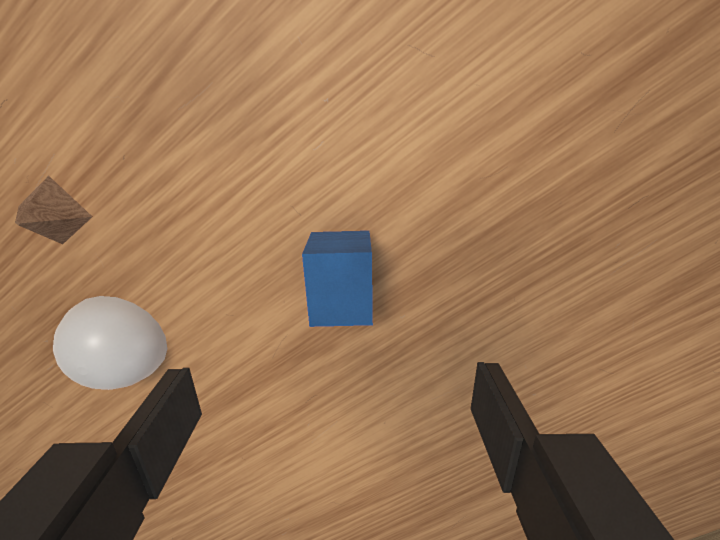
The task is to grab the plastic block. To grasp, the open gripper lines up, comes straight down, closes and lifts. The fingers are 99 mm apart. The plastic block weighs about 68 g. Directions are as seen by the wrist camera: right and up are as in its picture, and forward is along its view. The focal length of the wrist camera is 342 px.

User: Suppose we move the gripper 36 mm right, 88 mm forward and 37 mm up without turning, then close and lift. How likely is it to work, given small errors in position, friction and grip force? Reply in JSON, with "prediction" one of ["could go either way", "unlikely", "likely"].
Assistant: {"prediction": "unlikely"}

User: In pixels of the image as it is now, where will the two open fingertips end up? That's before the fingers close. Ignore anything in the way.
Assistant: [323, 280] and [484, 277]

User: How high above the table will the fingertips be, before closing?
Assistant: 29 mm

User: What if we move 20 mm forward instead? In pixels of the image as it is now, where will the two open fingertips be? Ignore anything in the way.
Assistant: [220, 373] and [458, 369]

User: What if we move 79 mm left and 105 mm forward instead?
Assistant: [153, 335] and [302, 332]

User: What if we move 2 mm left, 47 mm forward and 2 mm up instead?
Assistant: [238, 353] and [438, 349]

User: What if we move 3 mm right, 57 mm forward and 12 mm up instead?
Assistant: [253, 329] and [441, 326]
